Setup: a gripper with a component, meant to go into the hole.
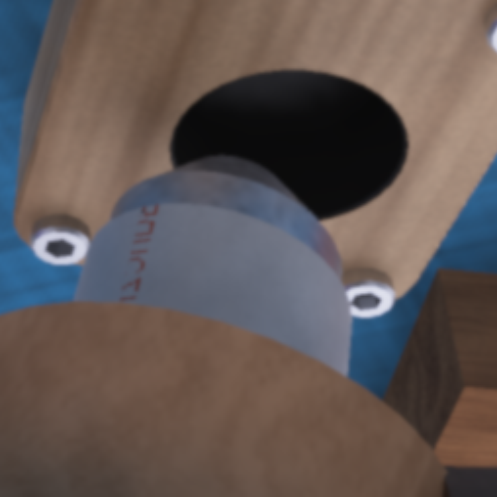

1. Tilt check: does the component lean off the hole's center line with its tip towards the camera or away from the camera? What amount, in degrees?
away, 2.5°
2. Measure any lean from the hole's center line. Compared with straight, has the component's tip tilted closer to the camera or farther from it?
Farther from the camera.
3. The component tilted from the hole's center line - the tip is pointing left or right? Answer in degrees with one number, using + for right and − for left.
12.0
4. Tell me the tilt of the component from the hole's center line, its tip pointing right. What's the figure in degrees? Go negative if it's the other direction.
12.0
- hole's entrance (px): (287, 151)
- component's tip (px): (233, 192)
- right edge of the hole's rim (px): (404, 144)
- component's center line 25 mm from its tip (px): (187, 441)
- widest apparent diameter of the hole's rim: 231 px
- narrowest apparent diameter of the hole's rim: 149 px
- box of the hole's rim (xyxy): [174, 73, 404, 222]
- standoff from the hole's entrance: 0.5 cm
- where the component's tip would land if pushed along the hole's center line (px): (230, 149)
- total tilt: 12.2°
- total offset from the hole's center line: 0.6 cm
